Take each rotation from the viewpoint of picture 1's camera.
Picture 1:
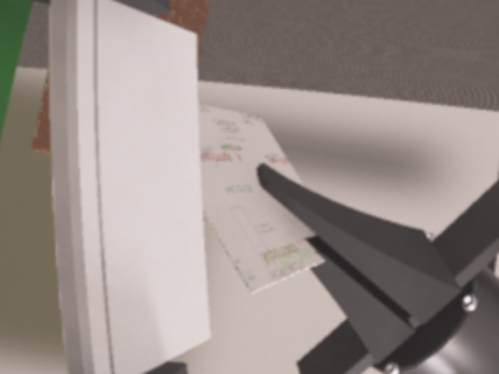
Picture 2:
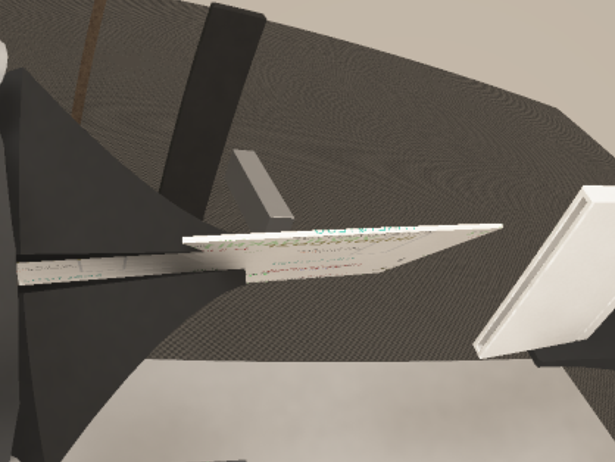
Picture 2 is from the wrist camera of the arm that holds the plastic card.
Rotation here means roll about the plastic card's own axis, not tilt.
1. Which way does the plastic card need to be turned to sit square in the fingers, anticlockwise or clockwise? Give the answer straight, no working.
Anticlockwise
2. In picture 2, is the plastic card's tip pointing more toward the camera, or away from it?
Away
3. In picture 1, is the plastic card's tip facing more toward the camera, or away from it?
Toward
